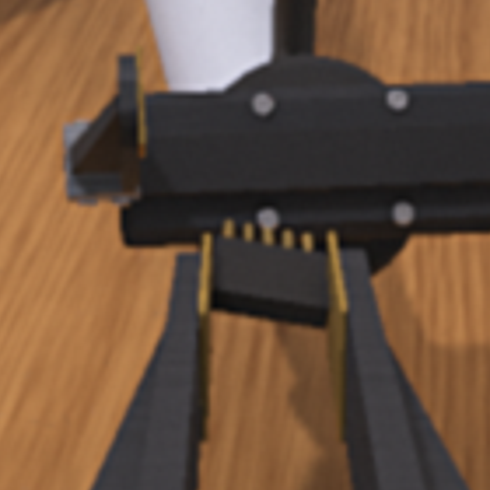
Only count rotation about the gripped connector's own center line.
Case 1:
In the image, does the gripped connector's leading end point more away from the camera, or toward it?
away

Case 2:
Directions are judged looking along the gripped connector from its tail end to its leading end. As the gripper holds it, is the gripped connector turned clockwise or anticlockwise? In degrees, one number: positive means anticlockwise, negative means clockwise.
-11
